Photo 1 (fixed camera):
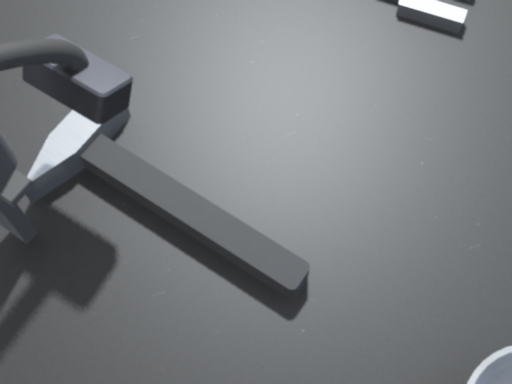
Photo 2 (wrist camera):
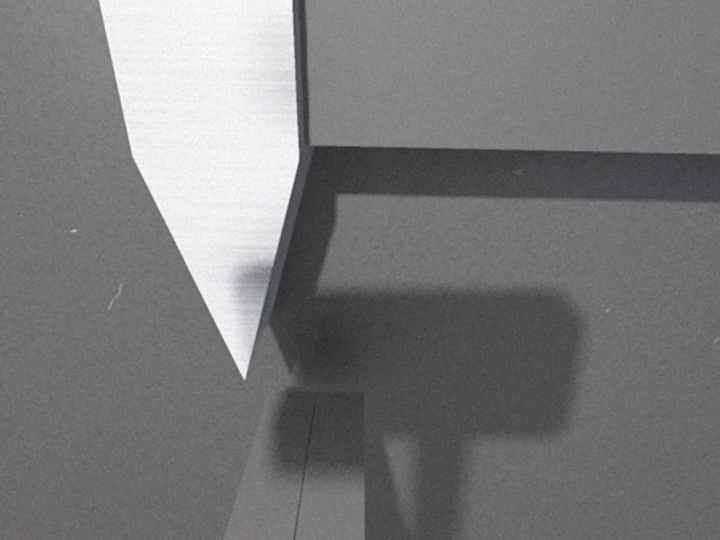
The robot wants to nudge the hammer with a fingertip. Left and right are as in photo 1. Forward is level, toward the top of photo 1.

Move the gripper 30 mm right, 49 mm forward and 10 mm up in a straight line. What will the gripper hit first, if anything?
The hammer
